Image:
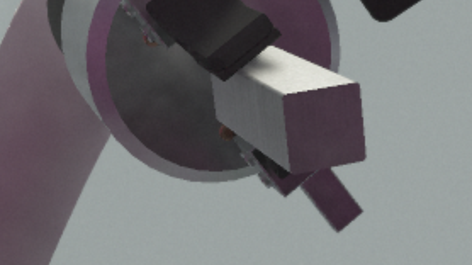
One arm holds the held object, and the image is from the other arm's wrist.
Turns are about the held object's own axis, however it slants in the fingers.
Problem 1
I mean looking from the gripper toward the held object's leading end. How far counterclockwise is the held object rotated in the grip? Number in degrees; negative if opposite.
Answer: 31
